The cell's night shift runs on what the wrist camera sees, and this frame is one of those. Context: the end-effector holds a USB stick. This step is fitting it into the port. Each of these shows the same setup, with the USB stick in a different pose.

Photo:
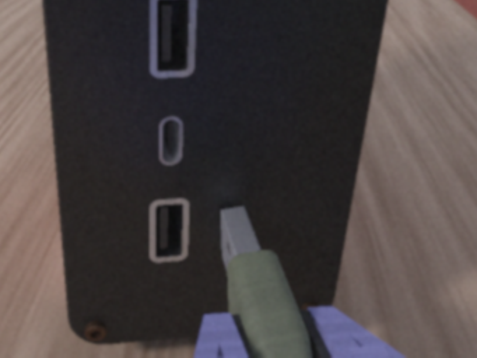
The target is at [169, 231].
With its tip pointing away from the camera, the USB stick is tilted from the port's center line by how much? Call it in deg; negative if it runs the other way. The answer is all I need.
-4
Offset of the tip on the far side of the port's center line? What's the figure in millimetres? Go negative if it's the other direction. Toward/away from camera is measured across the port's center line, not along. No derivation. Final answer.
3
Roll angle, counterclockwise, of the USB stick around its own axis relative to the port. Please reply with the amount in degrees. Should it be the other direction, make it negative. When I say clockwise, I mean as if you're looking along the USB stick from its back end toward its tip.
5
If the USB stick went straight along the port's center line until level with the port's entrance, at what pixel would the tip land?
[232, 228]

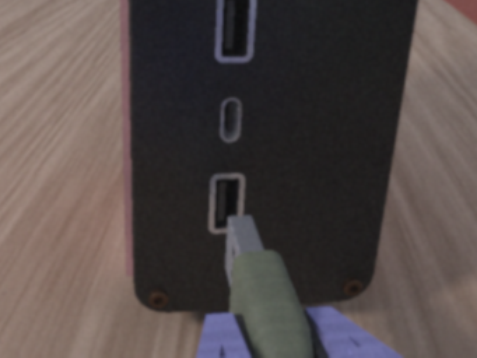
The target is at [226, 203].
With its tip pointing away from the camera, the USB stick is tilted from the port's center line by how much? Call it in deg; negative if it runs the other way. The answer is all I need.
0
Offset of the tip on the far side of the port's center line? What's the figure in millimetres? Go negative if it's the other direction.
0
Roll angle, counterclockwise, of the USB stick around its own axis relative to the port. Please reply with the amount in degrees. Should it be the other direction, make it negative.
0
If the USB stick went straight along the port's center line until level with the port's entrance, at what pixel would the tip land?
[226, 203]

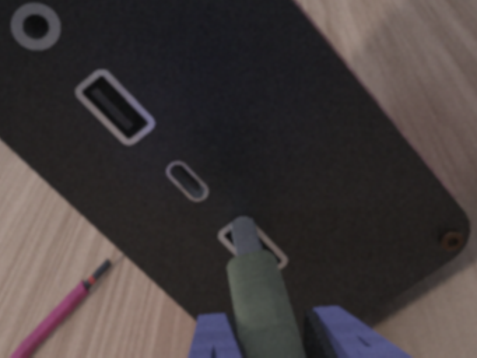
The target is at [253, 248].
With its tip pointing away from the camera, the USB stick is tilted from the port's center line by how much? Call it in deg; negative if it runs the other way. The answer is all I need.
2
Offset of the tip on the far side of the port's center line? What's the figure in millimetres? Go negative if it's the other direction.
-2
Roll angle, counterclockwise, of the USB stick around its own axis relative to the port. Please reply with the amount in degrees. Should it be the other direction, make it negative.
-24
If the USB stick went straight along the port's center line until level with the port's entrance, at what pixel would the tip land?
[248, 242]
